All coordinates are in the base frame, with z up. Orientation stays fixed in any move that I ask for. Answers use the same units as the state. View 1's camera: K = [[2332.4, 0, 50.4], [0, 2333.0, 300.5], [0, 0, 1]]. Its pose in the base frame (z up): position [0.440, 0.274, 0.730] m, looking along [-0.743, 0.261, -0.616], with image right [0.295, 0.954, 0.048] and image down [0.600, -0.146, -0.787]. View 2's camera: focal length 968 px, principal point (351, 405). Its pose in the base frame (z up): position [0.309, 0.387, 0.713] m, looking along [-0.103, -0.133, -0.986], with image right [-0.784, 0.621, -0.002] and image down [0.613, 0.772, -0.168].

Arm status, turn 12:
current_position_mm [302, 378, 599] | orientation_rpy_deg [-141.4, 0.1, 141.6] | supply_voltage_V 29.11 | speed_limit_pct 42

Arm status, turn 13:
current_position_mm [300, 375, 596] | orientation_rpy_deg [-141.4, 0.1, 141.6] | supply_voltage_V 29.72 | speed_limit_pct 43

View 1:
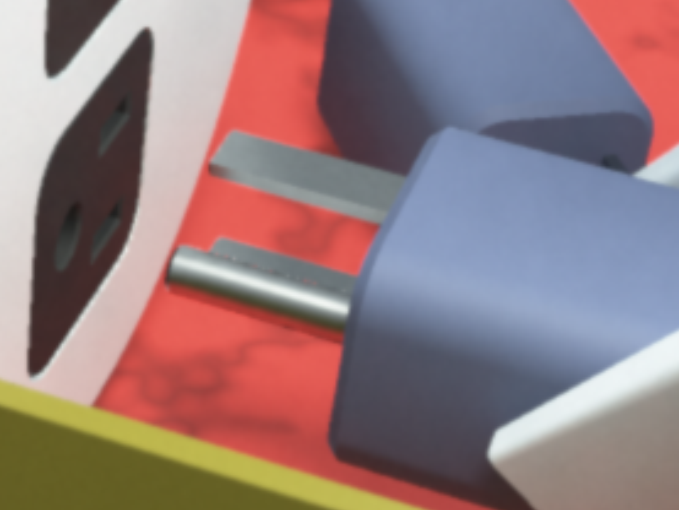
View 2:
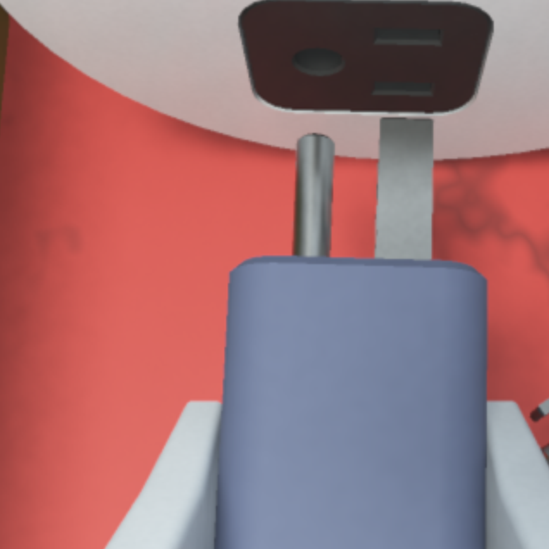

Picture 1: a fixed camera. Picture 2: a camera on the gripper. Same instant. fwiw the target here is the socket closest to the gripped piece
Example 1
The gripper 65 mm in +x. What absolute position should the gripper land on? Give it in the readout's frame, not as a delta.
[365, 375, 596]
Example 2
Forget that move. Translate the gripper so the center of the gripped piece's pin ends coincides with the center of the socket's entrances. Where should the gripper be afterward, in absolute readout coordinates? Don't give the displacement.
[293, 367, 596]
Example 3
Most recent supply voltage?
29.72 V
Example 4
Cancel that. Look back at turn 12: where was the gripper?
[302, 378, 599]
